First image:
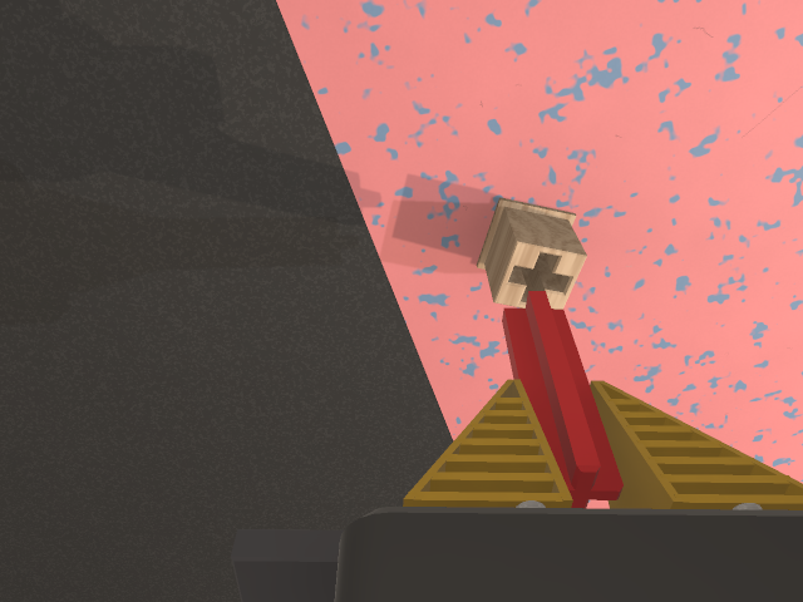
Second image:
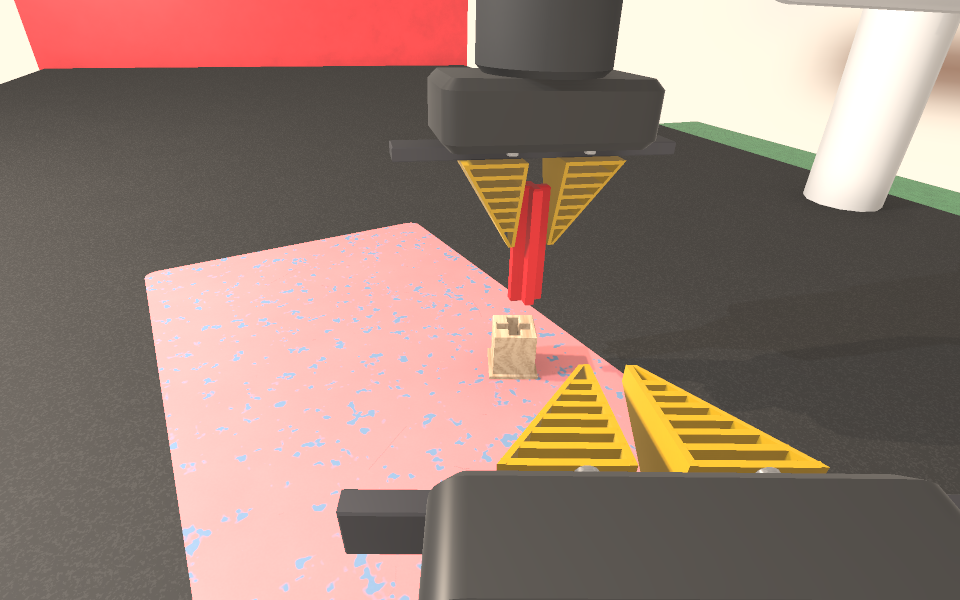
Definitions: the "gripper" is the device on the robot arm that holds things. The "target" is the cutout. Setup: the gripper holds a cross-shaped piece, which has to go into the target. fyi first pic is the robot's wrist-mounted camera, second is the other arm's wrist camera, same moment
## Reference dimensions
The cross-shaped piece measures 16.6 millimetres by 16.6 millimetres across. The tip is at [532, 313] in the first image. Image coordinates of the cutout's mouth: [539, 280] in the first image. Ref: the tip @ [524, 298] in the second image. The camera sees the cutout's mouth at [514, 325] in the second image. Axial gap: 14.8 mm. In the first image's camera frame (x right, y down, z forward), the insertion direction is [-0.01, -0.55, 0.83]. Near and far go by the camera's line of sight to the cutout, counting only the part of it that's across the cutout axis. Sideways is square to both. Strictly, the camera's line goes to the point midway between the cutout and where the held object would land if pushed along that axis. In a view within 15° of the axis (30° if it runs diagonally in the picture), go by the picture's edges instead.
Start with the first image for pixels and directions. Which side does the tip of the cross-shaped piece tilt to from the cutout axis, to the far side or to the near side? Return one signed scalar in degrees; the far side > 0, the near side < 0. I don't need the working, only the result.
-2.5

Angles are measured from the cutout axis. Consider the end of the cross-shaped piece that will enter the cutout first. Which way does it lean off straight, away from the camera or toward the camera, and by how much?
Toward the camera, 2.5°

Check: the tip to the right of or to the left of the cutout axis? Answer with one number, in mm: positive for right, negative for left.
-5.1

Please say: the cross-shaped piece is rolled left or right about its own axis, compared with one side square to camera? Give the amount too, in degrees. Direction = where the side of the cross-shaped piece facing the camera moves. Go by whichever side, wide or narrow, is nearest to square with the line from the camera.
Right, 20.1°

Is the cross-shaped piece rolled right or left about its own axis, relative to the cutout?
Left

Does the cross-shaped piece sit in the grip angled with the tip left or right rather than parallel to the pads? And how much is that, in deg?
Right, 0.5°

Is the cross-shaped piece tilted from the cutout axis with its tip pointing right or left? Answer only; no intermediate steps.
Right

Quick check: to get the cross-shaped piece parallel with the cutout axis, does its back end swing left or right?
Right

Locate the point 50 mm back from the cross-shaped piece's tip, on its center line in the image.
[570, 456]

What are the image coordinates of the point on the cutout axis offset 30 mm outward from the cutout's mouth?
[562, 341]

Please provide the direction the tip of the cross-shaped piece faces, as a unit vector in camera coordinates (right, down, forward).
[0.00, -0.59, 0.80]

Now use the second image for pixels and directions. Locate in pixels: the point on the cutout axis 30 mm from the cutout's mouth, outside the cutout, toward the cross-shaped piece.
[518, 275]

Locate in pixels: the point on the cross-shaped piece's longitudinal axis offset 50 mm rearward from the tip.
[531, 205]

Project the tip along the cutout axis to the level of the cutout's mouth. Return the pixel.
[522, 322]

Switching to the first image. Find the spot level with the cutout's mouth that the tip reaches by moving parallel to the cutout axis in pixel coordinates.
[522, 285]
